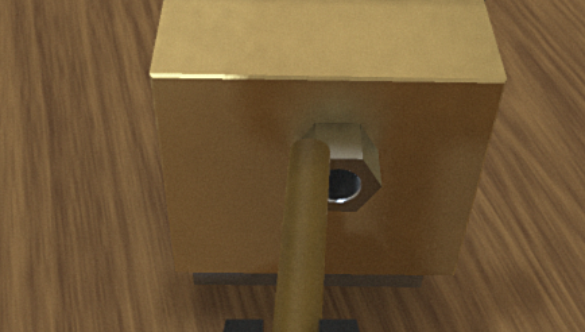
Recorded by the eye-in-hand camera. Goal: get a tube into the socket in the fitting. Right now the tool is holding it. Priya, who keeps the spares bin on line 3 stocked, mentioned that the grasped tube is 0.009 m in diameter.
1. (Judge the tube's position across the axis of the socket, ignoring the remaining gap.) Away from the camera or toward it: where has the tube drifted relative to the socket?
Toward it

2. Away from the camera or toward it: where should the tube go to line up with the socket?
Away from it

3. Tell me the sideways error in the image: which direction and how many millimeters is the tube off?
Left, 6 mm

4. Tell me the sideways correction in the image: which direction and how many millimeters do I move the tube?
Right, 6 mm

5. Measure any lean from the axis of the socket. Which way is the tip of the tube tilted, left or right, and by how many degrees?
Right, 4.3 degrees

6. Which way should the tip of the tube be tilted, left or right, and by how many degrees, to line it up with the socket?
Left, 4.3 degrees

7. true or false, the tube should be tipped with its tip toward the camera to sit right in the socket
false

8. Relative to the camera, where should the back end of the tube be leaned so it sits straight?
Toward the camera

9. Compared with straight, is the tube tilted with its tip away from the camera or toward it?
It's tilted with its tip toward the camera.
